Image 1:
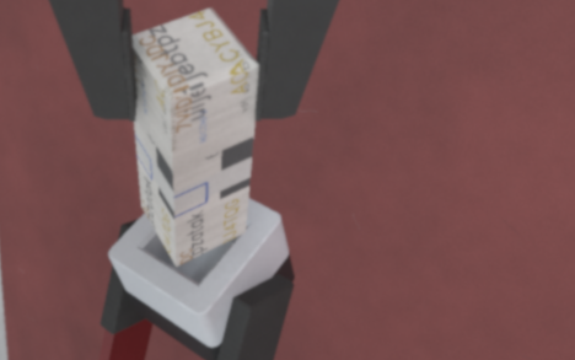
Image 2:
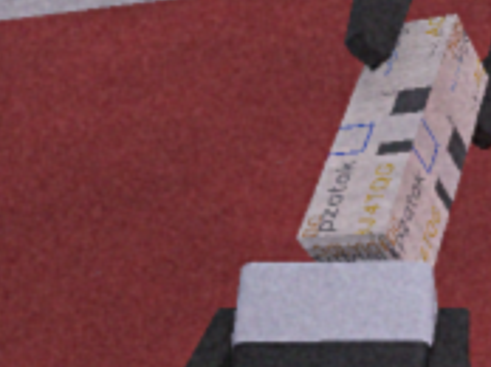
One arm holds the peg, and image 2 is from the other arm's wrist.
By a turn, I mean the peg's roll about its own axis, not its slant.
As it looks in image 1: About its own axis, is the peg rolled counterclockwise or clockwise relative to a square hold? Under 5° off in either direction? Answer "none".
Counterclockwise
